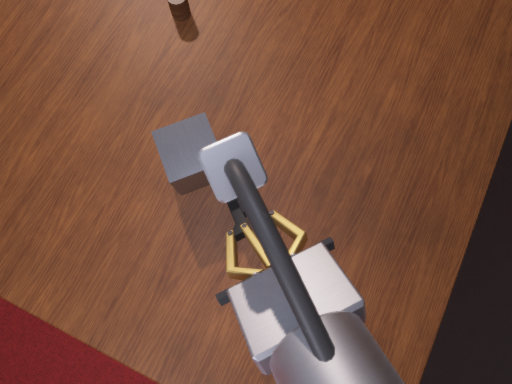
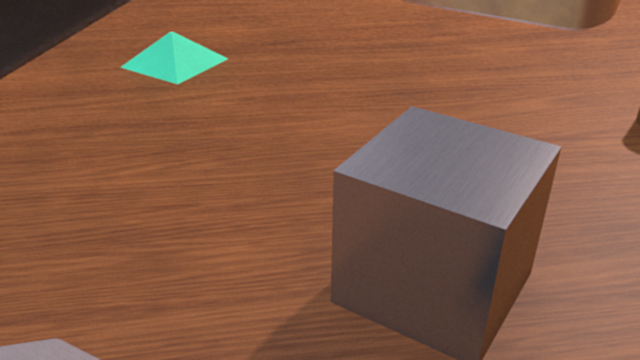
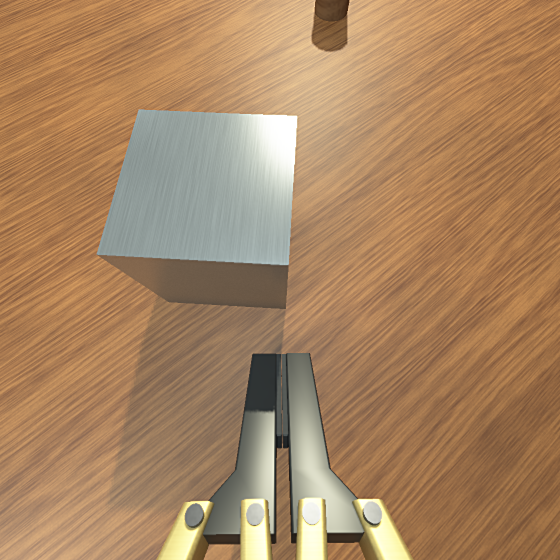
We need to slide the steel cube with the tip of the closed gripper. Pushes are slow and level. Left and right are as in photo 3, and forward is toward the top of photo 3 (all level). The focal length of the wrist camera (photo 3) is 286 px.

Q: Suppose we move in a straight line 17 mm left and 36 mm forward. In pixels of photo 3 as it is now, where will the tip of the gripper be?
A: (244, 278)

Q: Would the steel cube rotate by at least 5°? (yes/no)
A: no

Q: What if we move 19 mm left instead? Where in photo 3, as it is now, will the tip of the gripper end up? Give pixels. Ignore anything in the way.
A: (234, 360)
